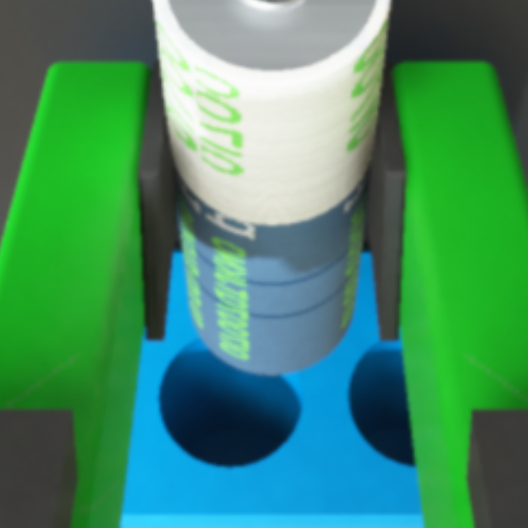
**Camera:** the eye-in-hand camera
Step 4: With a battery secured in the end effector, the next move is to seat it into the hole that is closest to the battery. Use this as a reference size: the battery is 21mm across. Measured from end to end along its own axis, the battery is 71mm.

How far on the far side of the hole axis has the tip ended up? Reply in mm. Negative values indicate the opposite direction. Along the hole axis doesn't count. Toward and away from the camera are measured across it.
-1.7
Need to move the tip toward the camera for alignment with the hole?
No
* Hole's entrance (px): (230, 397)
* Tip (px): (272, 297)
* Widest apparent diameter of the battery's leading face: 166 px
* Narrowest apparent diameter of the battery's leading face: 152 px
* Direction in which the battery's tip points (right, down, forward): [0.00, 0.48, 0.88]
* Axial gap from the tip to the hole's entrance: 40.8 mm
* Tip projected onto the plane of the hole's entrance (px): (272, 407)
